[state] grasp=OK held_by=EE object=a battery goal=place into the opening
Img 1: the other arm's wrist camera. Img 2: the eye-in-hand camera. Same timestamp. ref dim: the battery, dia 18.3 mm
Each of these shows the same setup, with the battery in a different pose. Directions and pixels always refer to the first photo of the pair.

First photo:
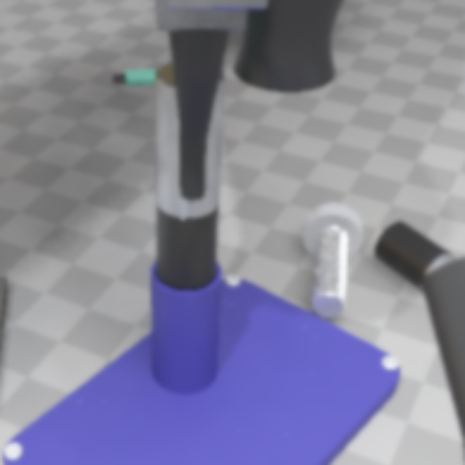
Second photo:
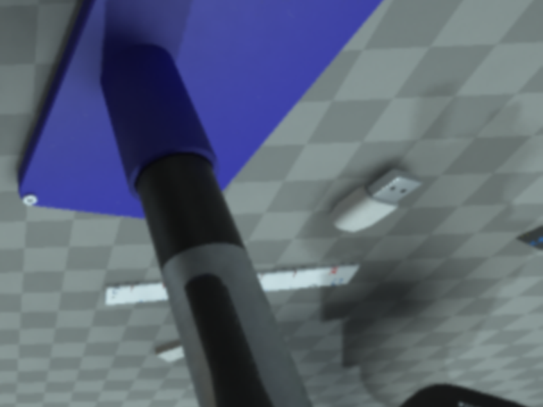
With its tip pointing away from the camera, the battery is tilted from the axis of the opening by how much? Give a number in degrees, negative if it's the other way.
0.0

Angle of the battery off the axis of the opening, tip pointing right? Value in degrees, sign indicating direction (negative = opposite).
0.0

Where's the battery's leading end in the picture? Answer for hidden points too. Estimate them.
(186, 270)

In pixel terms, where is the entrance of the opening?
(186, 271)

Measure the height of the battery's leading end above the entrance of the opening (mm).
0.5 mm

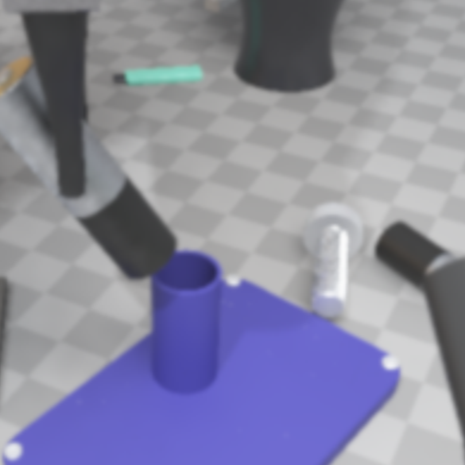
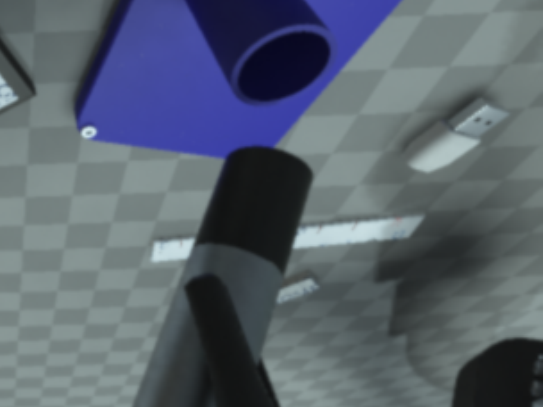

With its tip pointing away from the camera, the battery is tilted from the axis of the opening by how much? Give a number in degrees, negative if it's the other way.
0.1

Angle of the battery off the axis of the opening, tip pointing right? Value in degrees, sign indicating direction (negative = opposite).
33.1

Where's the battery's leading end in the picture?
(151, 257)

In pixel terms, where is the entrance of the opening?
(186, 271)

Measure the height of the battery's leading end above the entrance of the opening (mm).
15.6 mm

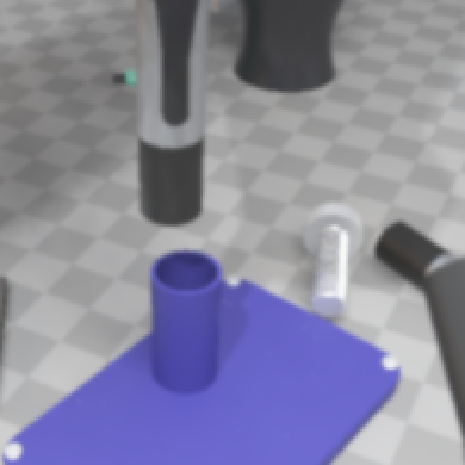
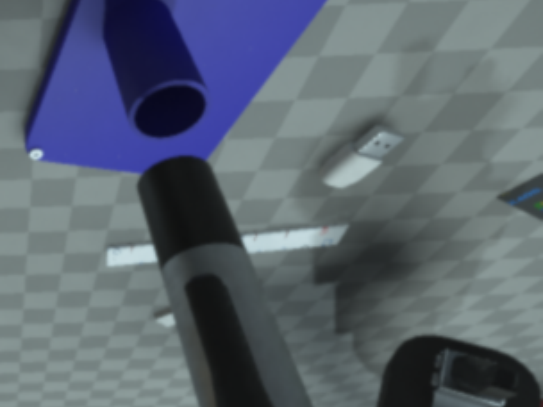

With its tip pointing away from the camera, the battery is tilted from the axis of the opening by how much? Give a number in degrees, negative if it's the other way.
0.0

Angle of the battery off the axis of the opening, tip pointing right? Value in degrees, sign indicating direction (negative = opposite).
0.0

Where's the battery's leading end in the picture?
(171, 209)

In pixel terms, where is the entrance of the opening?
(186, 271)

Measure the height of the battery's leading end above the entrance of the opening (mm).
22.8 mm

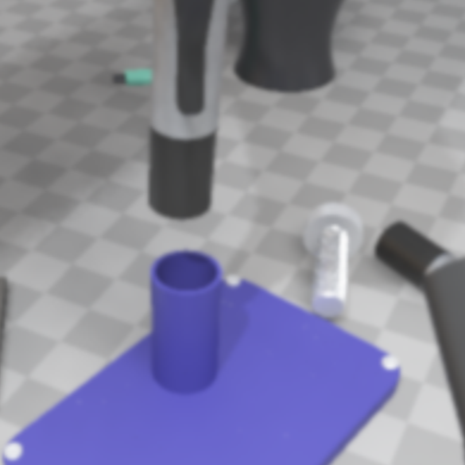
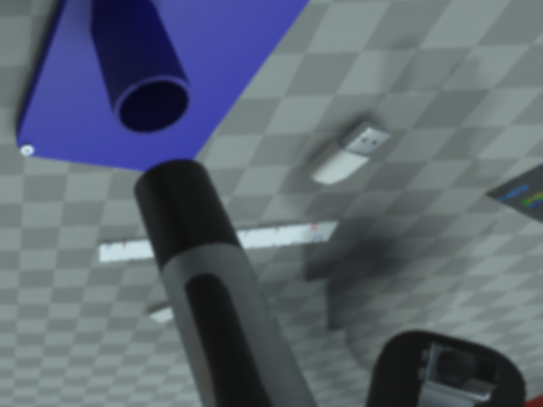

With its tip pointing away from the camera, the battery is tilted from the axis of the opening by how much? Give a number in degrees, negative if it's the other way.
-1.2

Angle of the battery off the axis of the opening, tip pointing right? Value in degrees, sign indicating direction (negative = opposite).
-2.1

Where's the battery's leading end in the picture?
(179, 203)

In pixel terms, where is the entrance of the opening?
(186, 271)

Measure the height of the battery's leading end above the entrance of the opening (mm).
26.1 mm

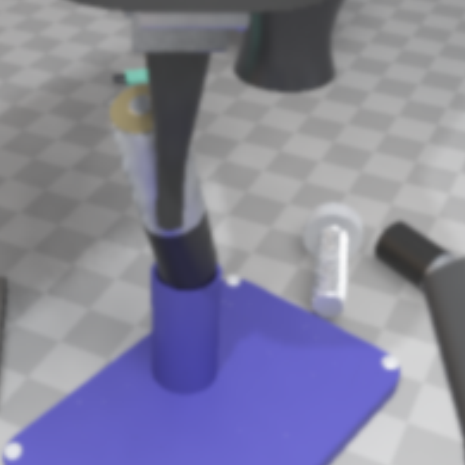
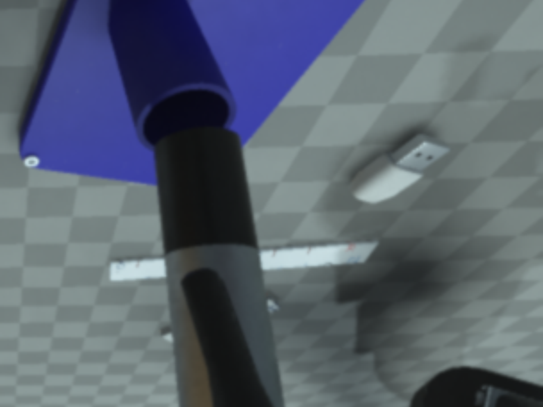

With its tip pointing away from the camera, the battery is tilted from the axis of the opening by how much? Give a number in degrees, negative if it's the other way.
16.8

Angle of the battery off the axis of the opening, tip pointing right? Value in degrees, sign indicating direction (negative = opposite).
10.2

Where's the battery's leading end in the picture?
(188, 262)

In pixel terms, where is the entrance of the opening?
(186, 271)

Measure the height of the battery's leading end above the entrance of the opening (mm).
5.3 mm
